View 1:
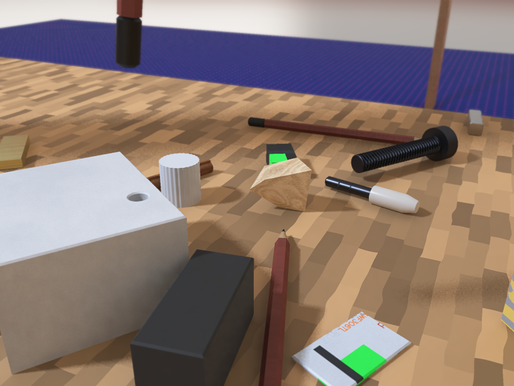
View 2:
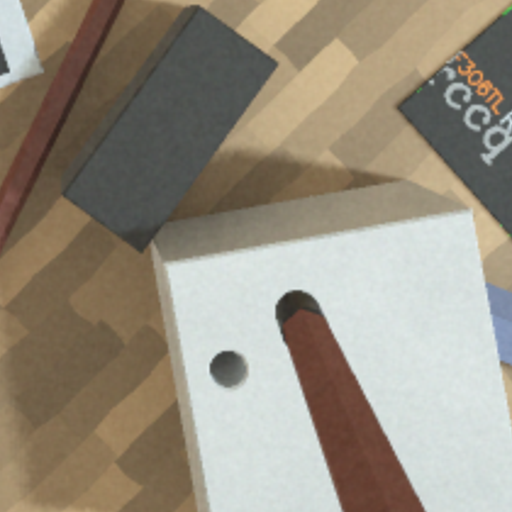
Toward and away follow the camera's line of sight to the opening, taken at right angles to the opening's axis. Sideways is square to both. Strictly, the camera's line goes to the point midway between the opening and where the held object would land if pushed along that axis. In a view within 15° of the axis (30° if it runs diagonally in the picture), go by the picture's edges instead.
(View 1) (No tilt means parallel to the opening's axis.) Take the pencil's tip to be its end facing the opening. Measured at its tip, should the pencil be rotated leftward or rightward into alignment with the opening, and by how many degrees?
Rightward, 7°
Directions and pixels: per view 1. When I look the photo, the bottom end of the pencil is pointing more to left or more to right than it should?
left
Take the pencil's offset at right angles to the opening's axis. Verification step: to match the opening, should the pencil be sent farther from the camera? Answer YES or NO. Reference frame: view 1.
YES
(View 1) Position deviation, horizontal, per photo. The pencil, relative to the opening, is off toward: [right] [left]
Right
